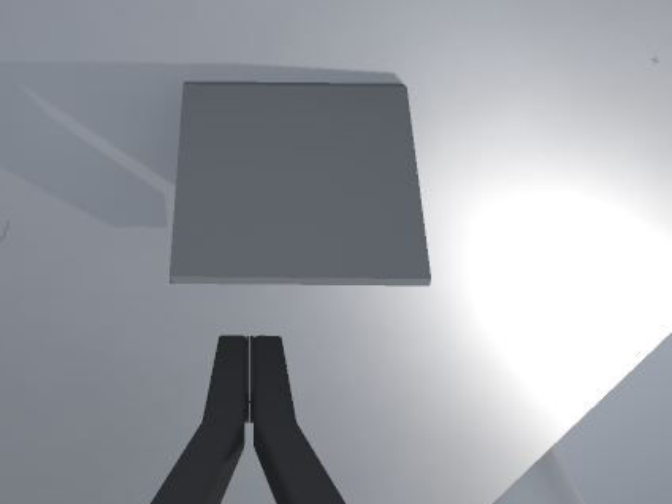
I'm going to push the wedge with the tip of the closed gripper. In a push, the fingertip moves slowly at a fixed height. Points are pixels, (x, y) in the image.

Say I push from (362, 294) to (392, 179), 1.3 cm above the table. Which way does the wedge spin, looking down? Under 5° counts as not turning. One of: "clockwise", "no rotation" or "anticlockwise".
anticlockwise
